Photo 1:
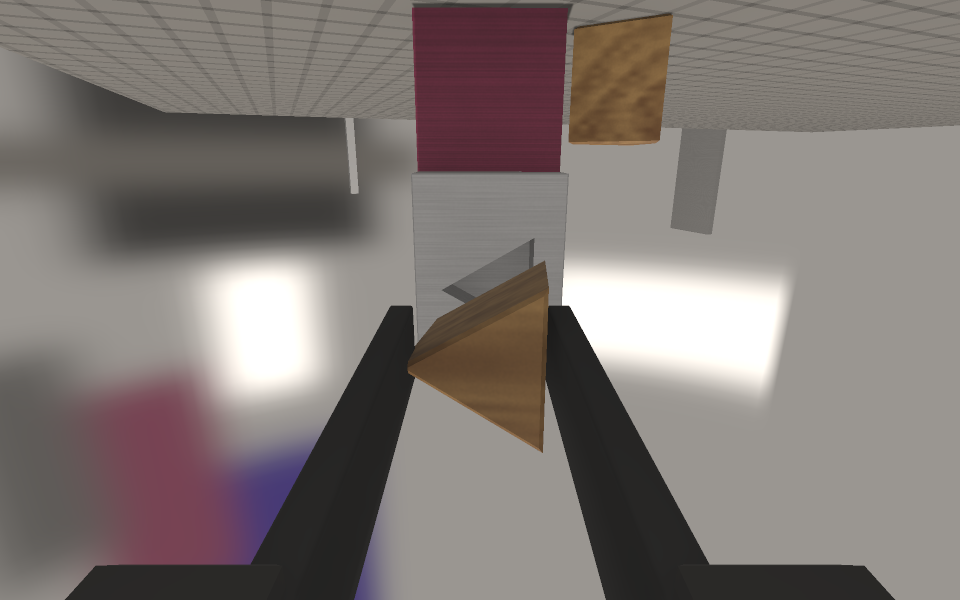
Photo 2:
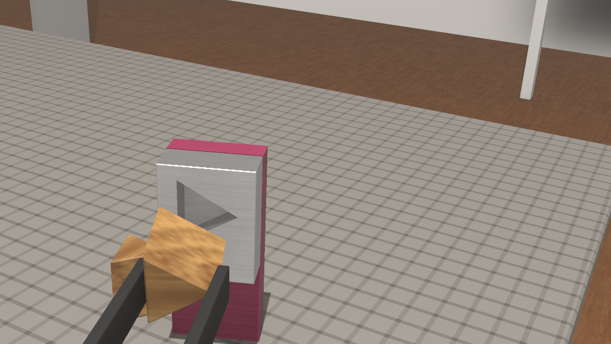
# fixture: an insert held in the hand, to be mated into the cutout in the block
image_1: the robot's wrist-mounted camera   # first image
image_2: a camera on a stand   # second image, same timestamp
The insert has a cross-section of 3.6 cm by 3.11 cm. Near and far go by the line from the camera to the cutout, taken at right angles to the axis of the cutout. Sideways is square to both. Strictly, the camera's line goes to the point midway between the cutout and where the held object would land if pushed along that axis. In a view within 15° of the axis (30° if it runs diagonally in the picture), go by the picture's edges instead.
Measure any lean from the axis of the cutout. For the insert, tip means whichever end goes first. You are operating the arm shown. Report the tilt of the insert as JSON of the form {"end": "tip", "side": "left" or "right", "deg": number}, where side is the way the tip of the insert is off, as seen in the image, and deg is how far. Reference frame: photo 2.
{"end": "tip", "side": "left", "deg": 8}

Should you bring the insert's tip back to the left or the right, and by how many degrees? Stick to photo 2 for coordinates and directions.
The right, 8°

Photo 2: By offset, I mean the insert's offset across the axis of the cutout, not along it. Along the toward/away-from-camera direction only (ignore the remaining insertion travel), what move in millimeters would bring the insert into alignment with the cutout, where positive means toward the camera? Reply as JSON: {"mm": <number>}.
{"mm": -0.9}

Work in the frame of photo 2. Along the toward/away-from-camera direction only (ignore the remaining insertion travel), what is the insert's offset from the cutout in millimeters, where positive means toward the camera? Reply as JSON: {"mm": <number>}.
{"mm": 0.9}

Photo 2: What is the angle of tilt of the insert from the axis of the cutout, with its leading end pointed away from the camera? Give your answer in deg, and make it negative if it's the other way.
-1
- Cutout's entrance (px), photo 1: [502, 290]
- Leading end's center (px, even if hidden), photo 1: [507, 319]
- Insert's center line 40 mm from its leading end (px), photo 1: [496, 367]
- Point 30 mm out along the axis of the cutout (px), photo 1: [506, 318]
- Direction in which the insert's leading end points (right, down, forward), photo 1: [0.12, -0.21, 0.97]
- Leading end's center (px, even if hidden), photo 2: [183, 237]
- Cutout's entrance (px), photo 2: [197, 214]
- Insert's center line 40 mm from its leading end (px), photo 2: [170, 288]
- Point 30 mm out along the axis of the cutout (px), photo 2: [182, 241]
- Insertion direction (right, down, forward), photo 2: [0.10, -0.39, 0.91]
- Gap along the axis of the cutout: 28.2 mm
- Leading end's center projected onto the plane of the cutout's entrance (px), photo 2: [196, 212]
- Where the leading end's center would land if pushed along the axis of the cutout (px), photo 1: [502, 293]

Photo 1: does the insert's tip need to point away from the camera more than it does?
no
